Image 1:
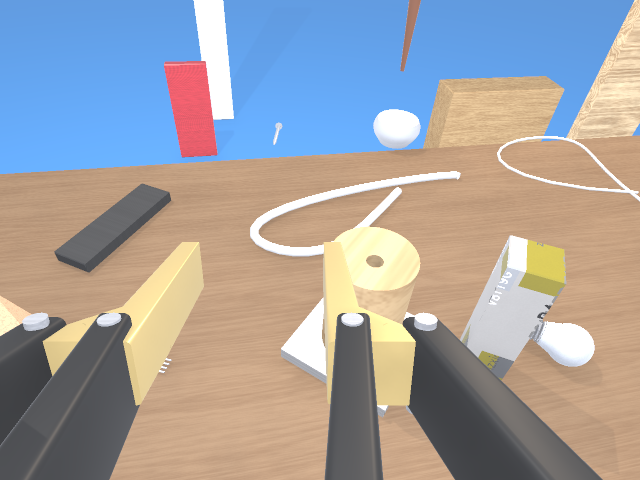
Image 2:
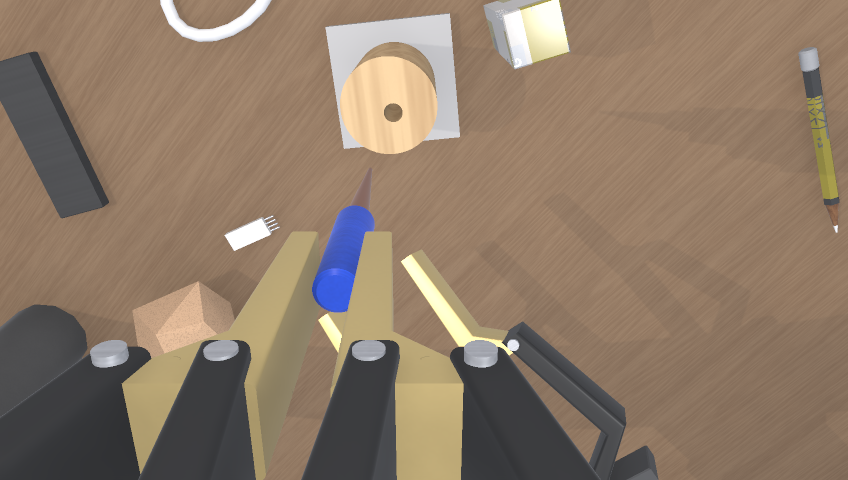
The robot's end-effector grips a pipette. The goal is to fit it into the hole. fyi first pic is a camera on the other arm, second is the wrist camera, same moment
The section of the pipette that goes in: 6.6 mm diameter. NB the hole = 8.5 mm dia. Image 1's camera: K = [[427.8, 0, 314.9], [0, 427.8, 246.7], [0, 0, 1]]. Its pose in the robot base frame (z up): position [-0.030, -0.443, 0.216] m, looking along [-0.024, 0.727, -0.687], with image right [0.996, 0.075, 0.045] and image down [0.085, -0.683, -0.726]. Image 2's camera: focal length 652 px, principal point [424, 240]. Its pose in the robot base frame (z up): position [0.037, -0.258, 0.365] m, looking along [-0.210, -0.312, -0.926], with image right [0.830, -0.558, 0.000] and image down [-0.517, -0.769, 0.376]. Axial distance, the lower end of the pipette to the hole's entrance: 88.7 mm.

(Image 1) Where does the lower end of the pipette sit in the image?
[402, 70]
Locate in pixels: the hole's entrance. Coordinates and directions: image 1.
[375, 261]
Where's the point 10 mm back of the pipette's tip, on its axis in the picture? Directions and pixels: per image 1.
[407, 38]
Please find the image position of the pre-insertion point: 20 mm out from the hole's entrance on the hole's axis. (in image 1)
[381, 229]
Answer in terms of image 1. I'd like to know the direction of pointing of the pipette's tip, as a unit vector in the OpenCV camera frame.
[-0.05, 0.73, 0.69]
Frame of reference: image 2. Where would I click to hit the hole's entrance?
[393, 112]
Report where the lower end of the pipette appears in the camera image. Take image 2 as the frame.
[370, 169]
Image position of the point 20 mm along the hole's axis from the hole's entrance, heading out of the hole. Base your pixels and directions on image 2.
[391, 122]
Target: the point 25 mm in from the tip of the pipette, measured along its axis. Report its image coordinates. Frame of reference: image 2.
[363, 193]
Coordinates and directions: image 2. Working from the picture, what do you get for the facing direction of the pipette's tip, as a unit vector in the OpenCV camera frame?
[0.00, -0.38, 0.93]
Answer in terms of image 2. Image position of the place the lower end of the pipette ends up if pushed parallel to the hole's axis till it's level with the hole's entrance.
[385, 114]
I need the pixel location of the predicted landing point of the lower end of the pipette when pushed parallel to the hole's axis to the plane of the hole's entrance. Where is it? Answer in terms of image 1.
[367, 258]
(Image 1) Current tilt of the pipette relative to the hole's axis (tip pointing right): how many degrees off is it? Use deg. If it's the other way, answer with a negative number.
0
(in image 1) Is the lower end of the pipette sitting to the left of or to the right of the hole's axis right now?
left
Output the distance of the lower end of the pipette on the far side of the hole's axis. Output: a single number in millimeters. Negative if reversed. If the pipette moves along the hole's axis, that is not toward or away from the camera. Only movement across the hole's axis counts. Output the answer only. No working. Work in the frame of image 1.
0.6
